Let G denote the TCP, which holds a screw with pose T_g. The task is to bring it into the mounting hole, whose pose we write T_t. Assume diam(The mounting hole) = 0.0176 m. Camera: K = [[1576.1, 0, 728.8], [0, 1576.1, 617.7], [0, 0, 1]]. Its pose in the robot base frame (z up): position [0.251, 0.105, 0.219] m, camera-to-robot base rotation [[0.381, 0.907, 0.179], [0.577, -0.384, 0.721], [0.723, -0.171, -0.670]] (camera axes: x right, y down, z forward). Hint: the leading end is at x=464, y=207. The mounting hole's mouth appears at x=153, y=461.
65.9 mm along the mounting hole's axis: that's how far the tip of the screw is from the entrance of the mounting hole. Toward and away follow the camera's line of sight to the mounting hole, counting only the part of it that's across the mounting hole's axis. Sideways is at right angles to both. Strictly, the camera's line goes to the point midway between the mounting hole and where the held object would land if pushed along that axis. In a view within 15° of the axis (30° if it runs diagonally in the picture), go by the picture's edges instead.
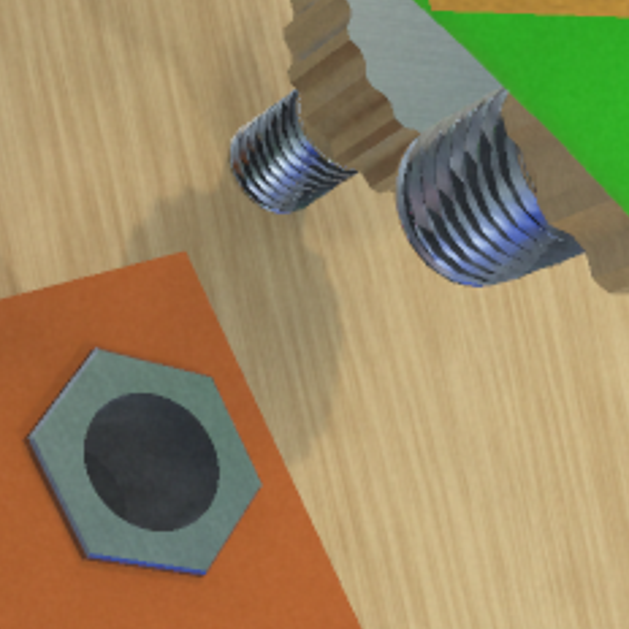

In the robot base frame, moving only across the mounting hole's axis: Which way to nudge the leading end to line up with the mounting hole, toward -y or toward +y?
-y
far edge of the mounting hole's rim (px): x=207, y=432
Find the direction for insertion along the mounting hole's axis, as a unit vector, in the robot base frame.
[0.00, 0.00, -1.00]
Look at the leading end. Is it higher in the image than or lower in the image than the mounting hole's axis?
higher
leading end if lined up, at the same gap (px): x=484, y=297
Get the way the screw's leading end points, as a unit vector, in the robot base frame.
[-0.08, 0.17, -0.98]
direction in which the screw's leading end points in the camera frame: [-0.64, 0.04, 0.77]
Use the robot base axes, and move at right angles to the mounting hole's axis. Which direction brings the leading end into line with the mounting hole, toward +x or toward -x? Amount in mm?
+x, 8.5 mm
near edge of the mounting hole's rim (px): x=96, y=493
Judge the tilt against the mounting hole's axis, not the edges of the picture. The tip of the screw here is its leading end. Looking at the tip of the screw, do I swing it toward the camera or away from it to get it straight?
Toward
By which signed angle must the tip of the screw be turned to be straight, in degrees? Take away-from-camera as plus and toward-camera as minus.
-10°
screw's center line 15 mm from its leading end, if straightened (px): x=567, y=149
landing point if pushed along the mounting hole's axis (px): x=139, y=391
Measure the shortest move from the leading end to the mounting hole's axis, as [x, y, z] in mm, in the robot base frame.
[8.5, -2.4, 0.0]
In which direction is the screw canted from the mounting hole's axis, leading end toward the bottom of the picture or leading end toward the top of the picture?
up
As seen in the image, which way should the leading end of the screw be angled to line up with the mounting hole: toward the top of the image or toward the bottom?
bottom
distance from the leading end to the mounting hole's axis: 8.8 mm
